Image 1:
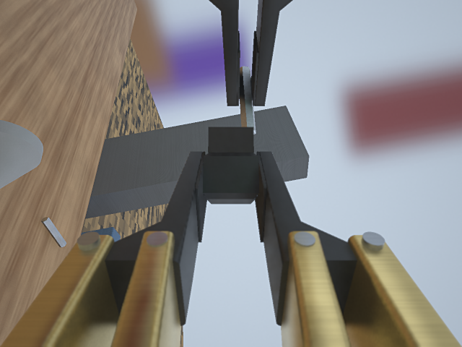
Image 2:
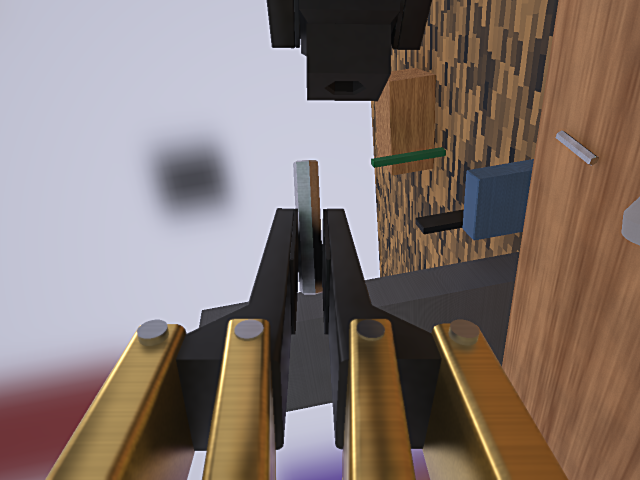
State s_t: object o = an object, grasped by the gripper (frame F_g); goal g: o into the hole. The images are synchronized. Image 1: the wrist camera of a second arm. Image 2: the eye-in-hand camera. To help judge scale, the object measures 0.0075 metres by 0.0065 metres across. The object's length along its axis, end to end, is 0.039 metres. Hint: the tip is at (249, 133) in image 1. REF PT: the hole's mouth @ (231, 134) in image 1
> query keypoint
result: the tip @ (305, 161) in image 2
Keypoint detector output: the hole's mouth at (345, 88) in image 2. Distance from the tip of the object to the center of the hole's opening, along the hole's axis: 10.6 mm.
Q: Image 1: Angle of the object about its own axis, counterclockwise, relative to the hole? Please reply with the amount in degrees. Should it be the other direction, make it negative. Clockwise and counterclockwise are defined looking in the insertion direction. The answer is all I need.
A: 14
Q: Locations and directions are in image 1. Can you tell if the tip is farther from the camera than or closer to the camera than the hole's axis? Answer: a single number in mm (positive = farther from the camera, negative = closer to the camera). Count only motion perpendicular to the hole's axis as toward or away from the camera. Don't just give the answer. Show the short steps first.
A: Image 1: tip at (249, 133), hole at (231, 134)
Image 2: tip at (305, 161), hole at (345, 88)
Let g be the gap along the axis, d the offset away from image 1's camera, and s the offset to the right in image 1
s ≈ 8.1 mm
In image 1 it looks 0.2 mm out along the axis: 0.94 g - 0.35 d + 0.01 s = 0.2
In image 2 it looks 19.5 mm out along the axis: 0.93 g + 0.35 d - 0.04 s = 19.5
Solving: g = 10.7 mm, d = 28.3 mm
So: 28.3
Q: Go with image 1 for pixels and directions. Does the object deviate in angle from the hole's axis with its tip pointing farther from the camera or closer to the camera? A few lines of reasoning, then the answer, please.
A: Tip at (249, 133)
30 mm back along its center line: (245, 83)
If it were straight, that would be at (248, 80)
The difference has a component of 2.9 px farther from the camera
At about 0.99 px/mm, that's 2.9 / 0.99 = 2.9 mm
Its rear end leans asin(2.9 / 30) = 6° that way, so its tip points closer to the camera
So: closer
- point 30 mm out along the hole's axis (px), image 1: (231, 67)
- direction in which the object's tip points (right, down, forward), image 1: [0.05, 0.95, -0.32]
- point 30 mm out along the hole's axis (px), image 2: (344, 223)
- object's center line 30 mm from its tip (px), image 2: (310, 263)
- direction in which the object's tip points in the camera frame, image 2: [-0.05, -0.99, -0.09]
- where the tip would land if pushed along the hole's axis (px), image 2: (305, 124)
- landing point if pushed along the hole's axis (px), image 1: (249, 153)
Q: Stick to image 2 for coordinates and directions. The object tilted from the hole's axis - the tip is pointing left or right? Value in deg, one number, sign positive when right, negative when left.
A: -3
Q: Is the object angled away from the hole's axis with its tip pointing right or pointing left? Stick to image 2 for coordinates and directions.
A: left
